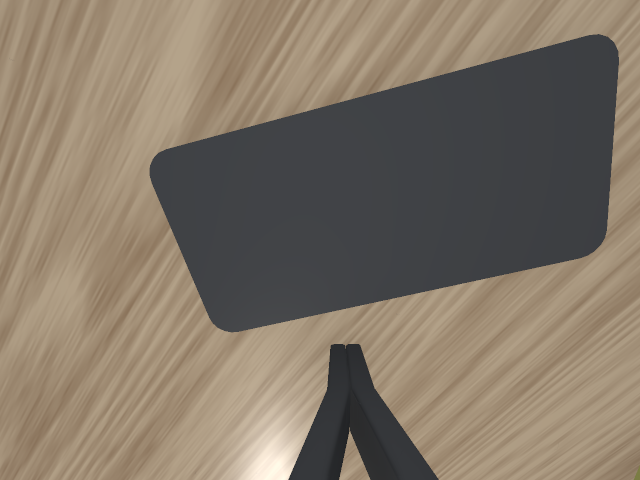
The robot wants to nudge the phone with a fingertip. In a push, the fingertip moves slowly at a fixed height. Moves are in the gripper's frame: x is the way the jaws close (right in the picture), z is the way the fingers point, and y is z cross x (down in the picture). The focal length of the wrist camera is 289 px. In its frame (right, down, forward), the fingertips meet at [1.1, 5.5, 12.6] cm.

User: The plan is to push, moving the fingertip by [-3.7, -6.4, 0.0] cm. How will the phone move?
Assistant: It slides, and turns clockwise by about 30° (seen from above).
